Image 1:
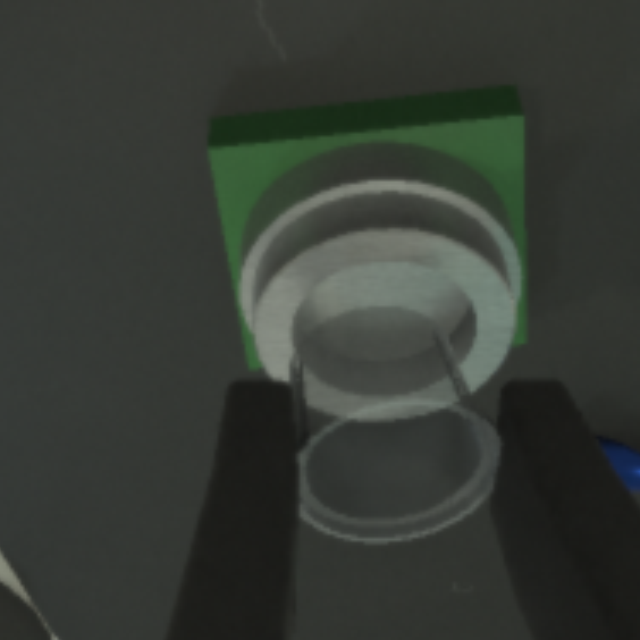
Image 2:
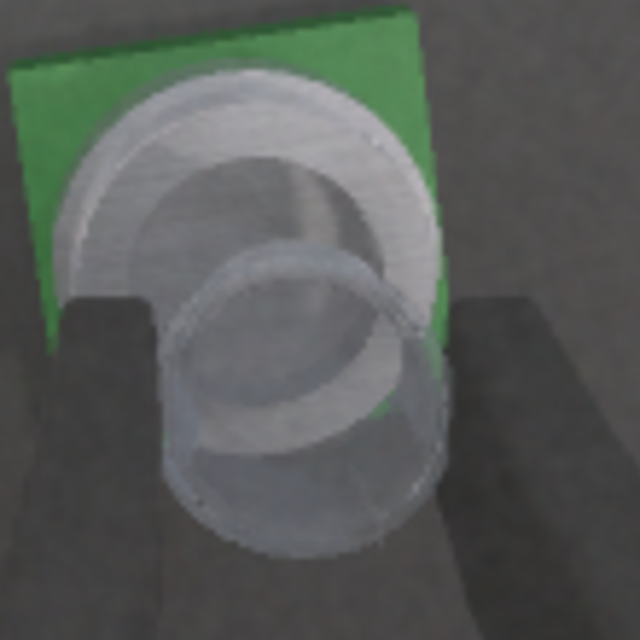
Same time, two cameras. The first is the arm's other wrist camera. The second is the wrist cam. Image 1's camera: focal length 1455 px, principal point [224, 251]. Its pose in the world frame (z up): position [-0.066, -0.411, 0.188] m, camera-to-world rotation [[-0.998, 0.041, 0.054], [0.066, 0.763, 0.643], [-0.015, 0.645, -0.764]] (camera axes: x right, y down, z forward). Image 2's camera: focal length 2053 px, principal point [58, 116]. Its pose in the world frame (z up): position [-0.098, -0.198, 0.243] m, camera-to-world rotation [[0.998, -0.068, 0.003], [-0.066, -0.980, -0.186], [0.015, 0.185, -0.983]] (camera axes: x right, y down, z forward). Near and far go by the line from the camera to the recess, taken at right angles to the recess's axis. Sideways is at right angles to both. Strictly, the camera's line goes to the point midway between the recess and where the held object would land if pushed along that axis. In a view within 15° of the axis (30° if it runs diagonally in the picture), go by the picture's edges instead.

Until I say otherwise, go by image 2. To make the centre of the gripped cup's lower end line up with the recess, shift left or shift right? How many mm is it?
left, 1.1 mm
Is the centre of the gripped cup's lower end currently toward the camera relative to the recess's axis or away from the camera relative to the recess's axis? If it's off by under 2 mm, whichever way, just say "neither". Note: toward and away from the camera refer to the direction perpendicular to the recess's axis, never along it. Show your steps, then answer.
Image 2: leading end at [296, 350], recess at [255, 283]
Image 1: leading end at [370, 365], recess at [383, 332]
Let g be the gap along the axis, d the offset away from image 2's camera, and s the offset to the right in image 2
s ≈ 1.1 mm
In image 2 it looks 8.0 mm out along the axis: 0.28 g + 0.96 d - 0.01 s = 8.0
In image 1 it looks 4.6 mm out along the axis: 0.69 g - 0.7 d + 0.19 s = 4.6
Solving: g = 11.4 mm, d = 5.0 mm
=> away
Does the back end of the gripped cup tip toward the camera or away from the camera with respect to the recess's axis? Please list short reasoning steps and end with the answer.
If it were straight, the gripped cup would be seen about 19° from end-on
It's seen about 16° from end-on
Its back end leans 19 - 16 = 3° toward the camera, so its leading end points away from the camera
=> toward
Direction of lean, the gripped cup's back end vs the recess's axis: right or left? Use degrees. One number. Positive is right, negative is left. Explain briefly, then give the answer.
Leading end at [296, 350]
20 mm back along its center line: [299, 409]
If it were straight, that would be at [323, 414]
The difference has a component of 20.4 px left
At about 10.65 px/mm, that's 20.4 / 10.65 = 1.9 mm
Its back end leans asin(1.9 / 20) = 5° that way, so its leading end points right
=> -5
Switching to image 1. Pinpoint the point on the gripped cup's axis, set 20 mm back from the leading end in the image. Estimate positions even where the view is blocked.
[396, 472]
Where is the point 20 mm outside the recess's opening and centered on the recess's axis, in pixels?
[393, 429]
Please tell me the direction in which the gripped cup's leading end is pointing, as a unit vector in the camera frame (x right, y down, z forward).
[-0.10, -0.66, 0.75]
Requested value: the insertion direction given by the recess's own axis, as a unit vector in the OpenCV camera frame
[0.02, -0.65, 0.76]
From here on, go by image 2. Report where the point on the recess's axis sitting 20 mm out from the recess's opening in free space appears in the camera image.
[277, 336]
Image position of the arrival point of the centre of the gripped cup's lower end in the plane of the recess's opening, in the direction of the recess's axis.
[282, 319]
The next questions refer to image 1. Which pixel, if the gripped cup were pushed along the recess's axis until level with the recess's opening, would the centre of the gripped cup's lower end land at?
[365, 311]
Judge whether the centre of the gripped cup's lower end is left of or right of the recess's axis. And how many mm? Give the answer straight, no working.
left, 2.4 mm
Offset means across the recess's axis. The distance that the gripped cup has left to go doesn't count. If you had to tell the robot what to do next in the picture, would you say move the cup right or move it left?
I'd say move it right.
